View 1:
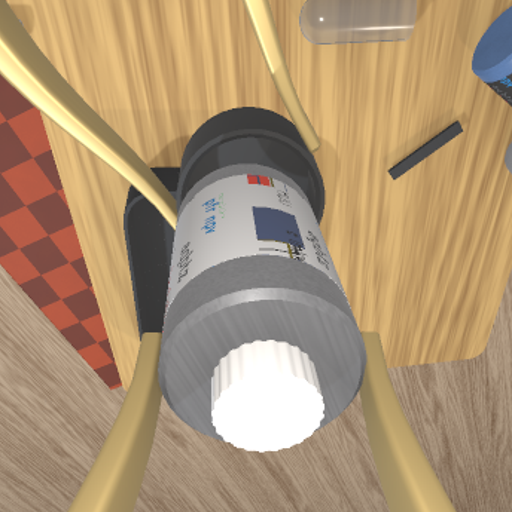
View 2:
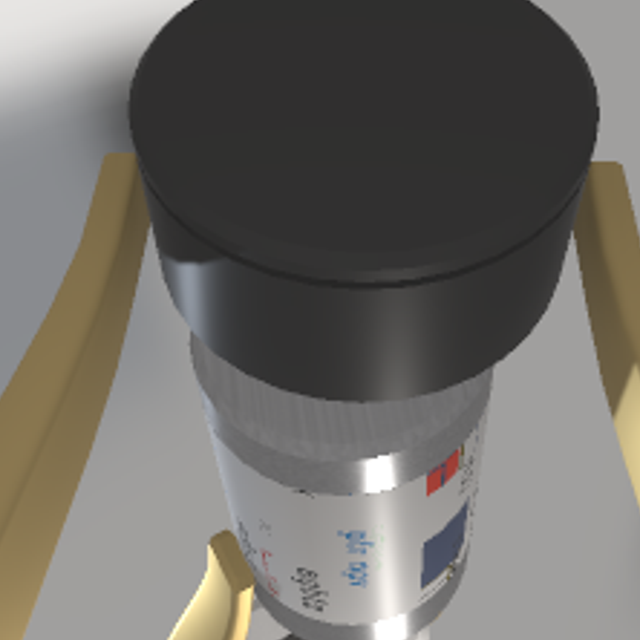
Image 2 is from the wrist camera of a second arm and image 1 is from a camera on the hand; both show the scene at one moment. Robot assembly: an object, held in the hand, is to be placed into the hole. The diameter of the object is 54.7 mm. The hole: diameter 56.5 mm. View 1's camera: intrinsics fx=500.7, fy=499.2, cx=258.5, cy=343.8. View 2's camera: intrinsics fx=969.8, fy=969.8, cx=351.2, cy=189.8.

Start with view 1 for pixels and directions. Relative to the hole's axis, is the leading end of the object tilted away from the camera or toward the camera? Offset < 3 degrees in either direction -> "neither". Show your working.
If it were straight, the object would be seen about 28° from end-on
It's seen about 26° from end-on
Its tail end leans 28 - 26 = 2° toward the camera, so its leading end points away from the camera
So: neither
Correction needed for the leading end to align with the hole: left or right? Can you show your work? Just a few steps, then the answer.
Leading end at (245, 230), hole at (251, 205)
Gap along the axis ≈ 22.4 mm
Pushed straight in, it lands at (243, 206)
Its miss has a component of 7.9 px left
Scale that way ≈ 2.31 px/mm
Offset = 7.9 / 2.31 = 3.4 mm
So: Right
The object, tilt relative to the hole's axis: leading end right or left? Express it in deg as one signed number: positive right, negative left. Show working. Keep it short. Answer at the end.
Leading end at (245, 230)
50 mm back along its center line: (254, 299)
If it were straight, that would be at (252, 304)
The difference has a component of 2.6 px right
At about 3.11 px/mm, that's 2.6 / 3.11 = 0.8 mm
Its tail end leans asin(0.8 / 50) = 1° that way, so its leading end points left
So: -1
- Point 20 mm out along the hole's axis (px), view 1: (253, 227)
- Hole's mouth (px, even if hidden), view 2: (361, 225)
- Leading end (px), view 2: (342, 315)
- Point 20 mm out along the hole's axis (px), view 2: (359, 299)
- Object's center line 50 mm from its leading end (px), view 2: (350, 456)
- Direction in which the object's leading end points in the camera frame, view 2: [-0.03, -0.70, -0.72]
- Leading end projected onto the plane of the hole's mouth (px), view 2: (342, 233)
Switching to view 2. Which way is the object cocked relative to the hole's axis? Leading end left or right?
Left
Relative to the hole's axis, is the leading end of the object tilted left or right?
Left
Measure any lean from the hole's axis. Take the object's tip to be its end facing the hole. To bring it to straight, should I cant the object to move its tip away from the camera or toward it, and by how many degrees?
Tip toward the camera, 2°
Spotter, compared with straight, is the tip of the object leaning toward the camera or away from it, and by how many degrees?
Away from the camera, 2°
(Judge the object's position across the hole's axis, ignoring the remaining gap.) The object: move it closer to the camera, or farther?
Farther
